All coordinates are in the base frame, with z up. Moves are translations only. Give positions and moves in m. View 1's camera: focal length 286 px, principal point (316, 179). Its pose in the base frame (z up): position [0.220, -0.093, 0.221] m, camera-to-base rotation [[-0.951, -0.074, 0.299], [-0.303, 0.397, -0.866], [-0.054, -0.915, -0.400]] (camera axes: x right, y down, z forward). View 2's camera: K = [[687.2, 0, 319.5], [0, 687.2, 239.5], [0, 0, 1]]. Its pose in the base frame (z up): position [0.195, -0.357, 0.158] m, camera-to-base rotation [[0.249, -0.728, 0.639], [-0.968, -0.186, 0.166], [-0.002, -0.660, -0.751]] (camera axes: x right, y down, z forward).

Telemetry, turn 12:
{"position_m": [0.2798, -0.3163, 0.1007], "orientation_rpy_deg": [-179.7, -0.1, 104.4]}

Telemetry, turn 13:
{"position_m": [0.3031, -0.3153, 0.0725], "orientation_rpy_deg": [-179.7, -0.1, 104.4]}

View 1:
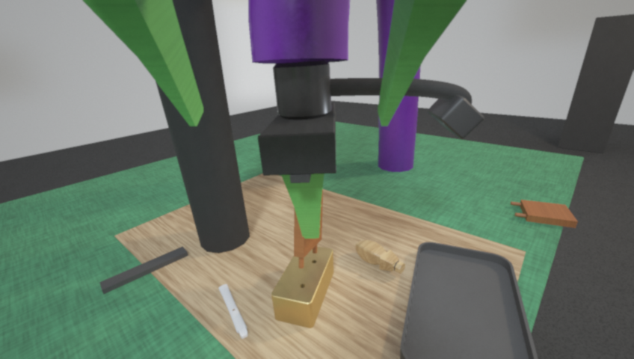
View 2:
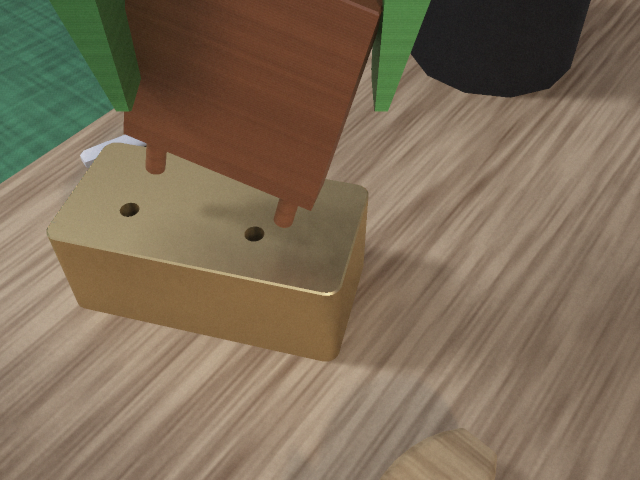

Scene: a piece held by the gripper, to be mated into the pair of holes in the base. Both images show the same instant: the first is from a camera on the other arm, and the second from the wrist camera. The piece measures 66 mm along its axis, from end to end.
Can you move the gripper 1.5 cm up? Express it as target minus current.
[0.0000, 0.0000, 0.0150]
